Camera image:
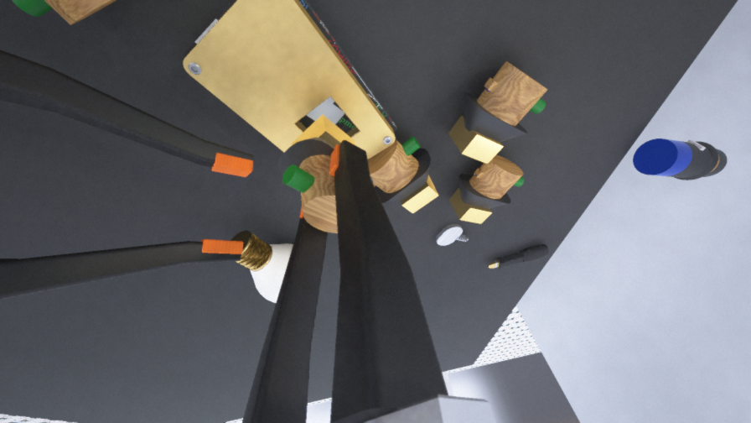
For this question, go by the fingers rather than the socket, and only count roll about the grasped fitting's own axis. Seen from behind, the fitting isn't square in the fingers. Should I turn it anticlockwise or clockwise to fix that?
anticlockwise

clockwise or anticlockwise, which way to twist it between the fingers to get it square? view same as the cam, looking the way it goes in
anticlockwise

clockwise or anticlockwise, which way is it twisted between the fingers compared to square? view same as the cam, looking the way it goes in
clockwise

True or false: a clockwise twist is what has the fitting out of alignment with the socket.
False

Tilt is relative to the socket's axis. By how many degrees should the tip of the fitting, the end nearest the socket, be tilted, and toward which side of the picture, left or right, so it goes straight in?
6° to the right

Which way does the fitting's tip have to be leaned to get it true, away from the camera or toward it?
Away

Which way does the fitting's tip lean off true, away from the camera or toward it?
Toward

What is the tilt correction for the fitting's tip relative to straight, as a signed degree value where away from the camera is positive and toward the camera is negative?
+2°

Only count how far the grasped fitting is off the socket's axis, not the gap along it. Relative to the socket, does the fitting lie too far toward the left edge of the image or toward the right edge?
It lies too far toward the left edge.

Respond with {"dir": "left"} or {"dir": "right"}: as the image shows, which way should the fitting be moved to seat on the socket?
{"dir": "right"}
